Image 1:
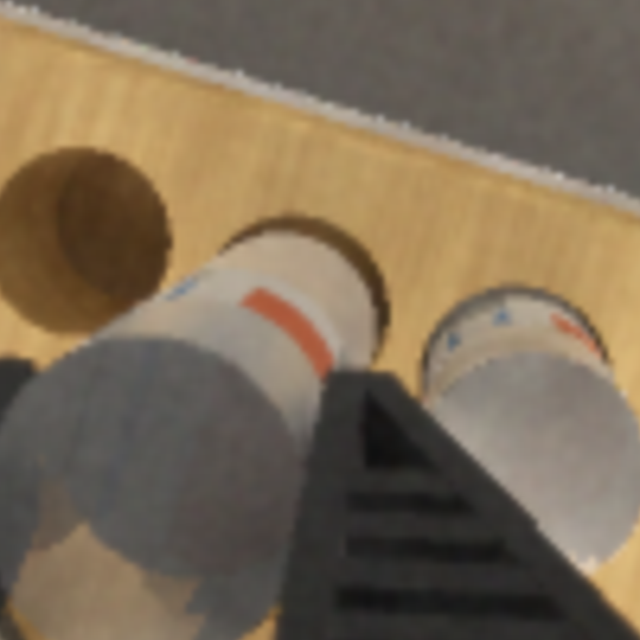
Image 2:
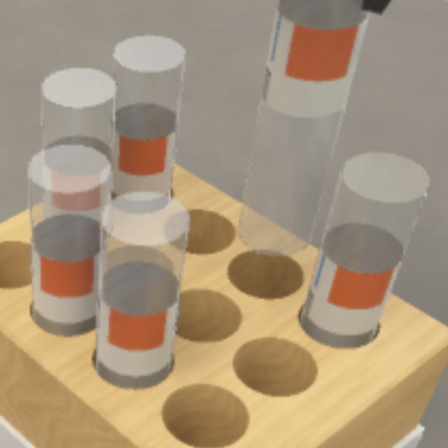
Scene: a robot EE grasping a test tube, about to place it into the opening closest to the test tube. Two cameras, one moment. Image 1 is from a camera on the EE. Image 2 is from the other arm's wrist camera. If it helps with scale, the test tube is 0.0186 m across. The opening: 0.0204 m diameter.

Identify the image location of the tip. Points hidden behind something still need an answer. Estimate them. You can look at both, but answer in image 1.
(282,327)
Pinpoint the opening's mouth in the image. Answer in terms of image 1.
(293,311)
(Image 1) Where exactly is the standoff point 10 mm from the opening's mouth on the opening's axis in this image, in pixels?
(284,323)
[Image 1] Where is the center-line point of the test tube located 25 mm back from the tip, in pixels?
(252,364)
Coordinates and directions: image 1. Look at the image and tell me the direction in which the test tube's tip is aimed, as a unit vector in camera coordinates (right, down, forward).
[0.10, 0.06, 0.99]
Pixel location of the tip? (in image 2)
(274,235)
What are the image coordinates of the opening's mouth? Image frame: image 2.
(265,273)
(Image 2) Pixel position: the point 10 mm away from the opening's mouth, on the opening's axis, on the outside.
(272,243)
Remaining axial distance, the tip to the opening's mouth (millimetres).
12.6 mm
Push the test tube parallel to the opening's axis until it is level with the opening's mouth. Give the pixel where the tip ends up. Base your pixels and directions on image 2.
(265,273)
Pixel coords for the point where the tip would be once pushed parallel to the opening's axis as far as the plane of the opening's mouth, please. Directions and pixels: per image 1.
(293,311)
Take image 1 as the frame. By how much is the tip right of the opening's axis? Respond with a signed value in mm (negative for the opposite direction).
0.0
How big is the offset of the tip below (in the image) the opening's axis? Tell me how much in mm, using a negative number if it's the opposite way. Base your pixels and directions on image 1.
0.0
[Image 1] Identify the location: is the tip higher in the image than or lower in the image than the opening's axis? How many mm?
0.0 mm
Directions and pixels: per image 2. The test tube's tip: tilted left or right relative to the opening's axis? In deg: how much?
0°
